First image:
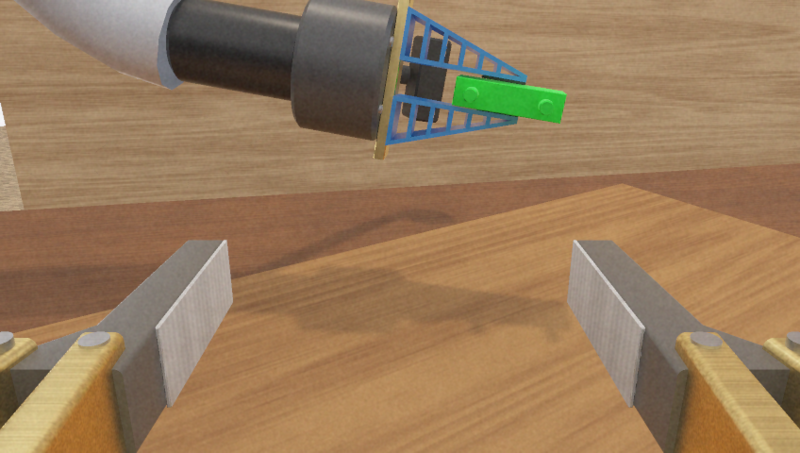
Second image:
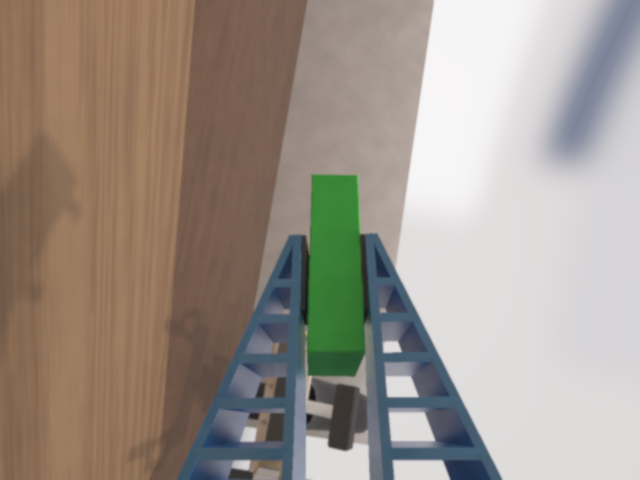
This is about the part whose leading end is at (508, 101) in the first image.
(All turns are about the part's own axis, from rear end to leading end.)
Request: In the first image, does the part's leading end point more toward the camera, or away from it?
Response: toward
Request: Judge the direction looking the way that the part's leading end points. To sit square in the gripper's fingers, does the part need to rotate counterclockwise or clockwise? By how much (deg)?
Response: 1° counterclockwise
